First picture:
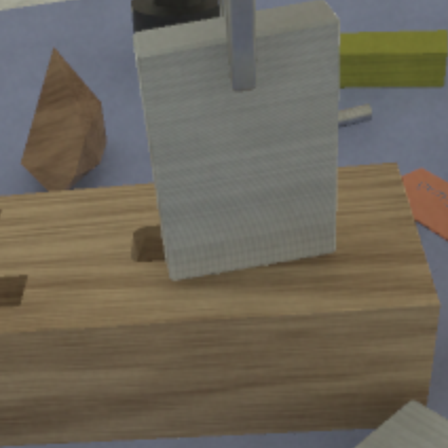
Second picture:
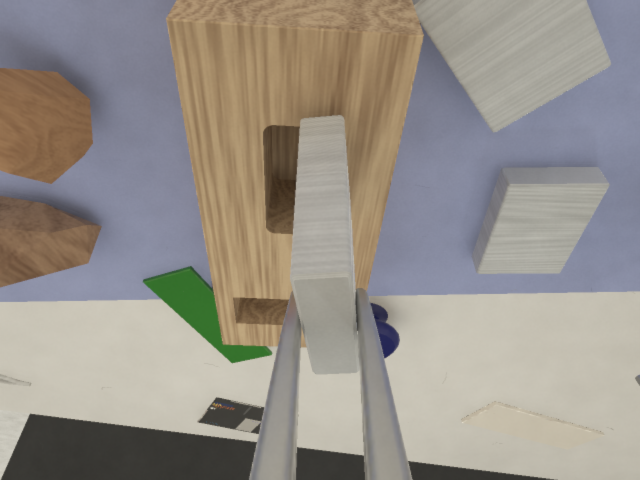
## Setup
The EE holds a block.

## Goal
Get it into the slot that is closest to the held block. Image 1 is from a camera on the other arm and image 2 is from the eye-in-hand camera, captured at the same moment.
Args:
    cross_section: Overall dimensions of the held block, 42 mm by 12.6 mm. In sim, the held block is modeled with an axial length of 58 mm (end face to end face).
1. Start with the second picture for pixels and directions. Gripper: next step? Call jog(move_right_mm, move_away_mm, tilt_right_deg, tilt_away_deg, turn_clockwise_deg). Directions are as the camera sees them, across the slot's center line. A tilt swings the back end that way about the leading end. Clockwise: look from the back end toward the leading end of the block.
jog(-12.3, 8.1, 0, 0, 9)
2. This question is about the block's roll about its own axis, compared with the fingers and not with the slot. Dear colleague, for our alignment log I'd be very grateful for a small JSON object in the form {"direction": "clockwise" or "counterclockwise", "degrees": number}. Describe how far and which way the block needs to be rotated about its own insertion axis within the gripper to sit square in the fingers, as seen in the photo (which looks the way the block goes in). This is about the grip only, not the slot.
{"direction": "clockwise", "degrees": 5}
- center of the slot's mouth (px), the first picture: [216, 238]
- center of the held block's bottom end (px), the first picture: [248, 254]
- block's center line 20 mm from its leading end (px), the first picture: [244, 186]
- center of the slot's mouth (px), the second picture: [289, 185]
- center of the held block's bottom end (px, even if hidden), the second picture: [328, 173]
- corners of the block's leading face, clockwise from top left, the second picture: [302, 119], [341, 115], [349, 217], [317, 219]
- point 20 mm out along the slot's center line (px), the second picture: [286, 228]
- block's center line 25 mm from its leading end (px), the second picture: [328, 229]
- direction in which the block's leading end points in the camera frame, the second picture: [0.01, -0.73, 0.68]
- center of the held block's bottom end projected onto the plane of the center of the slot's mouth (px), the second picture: [328, 168]
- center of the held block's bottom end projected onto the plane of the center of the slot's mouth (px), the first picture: [249, 263]
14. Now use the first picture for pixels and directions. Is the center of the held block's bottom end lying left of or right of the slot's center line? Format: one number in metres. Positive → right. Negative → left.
+0.0079
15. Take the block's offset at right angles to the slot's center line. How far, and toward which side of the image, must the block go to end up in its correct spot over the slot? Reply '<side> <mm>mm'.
left 7.9mm
